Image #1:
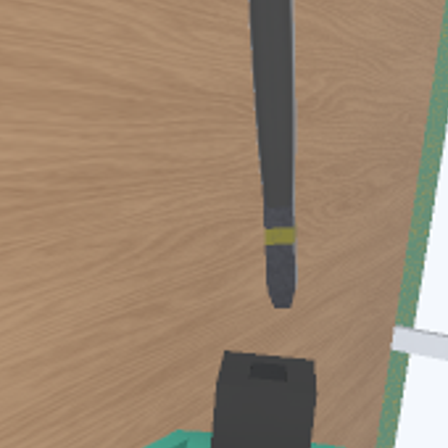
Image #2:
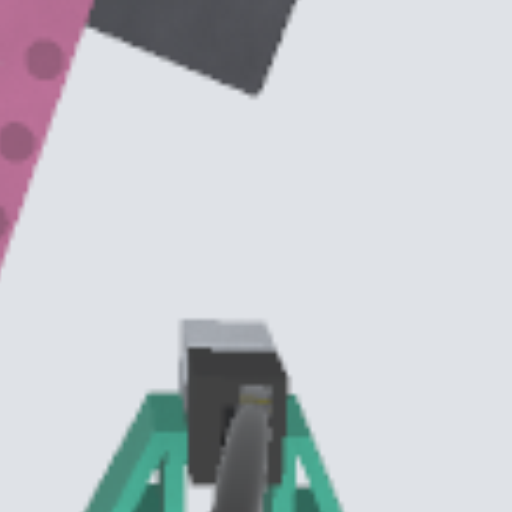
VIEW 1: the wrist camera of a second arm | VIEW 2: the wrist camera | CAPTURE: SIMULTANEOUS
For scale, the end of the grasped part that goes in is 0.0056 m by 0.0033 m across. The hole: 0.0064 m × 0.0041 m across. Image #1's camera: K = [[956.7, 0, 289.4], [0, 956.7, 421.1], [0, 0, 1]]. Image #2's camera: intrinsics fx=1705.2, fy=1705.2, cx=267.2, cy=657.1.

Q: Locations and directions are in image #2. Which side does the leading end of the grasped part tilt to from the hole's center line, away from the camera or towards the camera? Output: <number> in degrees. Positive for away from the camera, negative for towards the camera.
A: 3

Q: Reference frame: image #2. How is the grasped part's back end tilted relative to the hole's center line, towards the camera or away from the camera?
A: Towards

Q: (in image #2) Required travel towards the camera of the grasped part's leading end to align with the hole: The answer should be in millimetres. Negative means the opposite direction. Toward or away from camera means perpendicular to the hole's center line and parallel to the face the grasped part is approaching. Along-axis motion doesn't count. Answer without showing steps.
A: -4.8

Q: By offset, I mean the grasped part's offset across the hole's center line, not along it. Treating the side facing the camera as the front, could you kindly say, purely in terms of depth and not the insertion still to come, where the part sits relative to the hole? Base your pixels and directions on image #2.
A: In front of it

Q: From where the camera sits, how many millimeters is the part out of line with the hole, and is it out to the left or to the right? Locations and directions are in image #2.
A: 2.8 mm, to the right

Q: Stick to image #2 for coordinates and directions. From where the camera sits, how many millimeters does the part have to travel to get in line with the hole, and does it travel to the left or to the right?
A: 2.8 mm, to the left
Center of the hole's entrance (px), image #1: [268, 371]
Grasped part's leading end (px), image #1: [283, 305]
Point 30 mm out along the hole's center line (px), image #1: [296, 101]
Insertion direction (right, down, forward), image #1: [-0.11, 0.93, 0.34]
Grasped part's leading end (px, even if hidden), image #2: [255, 404]
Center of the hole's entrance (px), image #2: [239, 432]
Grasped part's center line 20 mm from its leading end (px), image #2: [246, 455]
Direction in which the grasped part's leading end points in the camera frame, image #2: [0.04, -0.40, 0.91]
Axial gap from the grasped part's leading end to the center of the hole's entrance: 6.7 mm
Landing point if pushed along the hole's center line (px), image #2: [250, 387]
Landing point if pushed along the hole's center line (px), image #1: [277, 358]

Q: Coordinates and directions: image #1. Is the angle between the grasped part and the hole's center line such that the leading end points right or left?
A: Right

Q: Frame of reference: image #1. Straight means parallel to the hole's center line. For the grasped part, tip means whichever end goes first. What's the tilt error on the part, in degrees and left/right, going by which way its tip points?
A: 8° right

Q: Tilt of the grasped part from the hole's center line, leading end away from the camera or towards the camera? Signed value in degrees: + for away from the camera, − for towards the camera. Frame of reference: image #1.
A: -1
